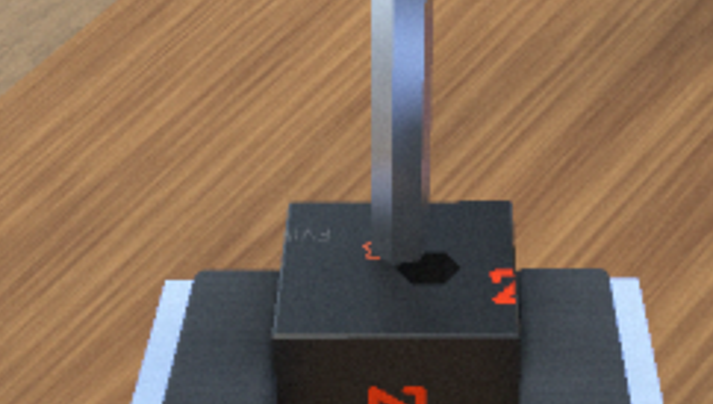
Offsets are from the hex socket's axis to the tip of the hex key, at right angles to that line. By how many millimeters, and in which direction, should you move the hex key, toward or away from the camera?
3 mm toward the camera

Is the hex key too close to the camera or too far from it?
Too far

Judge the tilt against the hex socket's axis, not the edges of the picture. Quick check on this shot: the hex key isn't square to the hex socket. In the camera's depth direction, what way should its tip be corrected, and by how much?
Toward the camera, 2°

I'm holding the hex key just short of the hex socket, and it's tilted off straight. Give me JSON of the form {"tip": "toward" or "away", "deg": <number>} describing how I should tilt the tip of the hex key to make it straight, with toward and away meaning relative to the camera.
{"tip": "toward", "deg": 2}

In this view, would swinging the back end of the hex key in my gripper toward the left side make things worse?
No

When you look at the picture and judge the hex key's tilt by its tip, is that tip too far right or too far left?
The tip is too far left.

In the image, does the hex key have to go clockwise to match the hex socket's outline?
Yes.

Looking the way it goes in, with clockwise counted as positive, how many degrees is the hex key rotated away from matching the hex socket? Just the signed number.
-14

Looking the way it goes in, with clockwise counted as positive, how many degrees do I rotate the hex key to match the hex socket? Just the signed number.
+14

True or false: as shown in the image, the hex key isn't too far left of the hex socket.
False

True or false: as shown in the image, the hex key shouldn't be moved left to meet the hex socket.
True
